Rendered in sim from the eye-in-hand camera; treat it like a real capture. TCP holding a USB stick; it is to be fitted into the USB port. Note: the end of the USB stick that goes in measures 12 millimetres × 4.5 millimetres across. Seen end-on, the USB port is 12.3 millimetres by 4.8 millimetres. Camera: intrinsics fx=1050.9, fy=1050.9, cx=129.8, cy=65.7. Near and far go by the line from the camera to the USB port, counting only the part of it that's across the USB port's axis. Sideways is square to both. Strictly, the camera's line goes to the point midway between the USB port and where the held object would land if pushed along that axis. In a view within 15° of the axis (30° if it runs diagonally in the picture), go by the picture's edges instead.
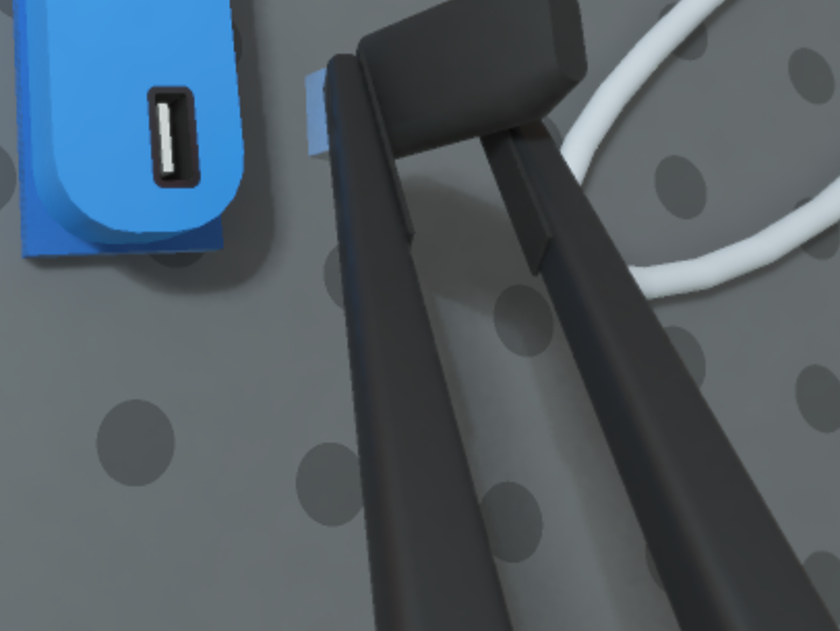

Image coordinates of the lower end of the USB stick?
(317, 118)
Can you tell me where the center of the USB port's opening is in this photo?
(173, 136)
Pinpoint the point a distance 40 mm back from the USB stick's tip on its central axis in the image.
(559, 33)
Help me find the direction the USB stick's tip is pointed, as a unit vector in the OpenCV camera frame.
[-0.52, 0.27, 0.81]
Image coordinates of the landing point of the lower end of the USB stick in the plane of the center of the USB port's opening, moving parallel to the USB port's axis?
(306, 124)
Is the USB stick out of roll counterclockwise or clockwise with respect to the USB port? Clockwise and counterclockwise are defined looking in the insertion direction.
Clockwise
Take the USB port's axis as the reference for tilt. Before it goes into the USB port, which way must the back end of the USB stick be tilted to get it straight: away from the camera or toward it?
The back end must be tilted 13° toward the camera.
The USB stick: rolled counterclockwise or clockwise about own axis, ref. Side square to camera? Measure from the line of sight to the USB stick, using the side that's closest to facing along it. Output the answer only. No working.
Clockwise
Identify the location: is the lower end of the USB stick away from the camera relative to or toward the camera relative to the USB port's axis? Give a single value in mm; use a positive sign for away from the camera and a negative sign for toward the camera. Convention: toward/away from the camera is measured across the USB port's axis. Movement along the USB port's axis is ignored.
19
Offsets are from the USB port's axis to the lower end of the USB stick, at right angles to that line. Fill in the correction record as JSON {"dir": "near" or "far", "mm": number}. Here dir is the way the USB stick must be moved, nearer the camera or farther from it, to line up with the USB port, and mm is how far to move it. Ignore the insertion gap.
{"dir": "near", "mm": 19}
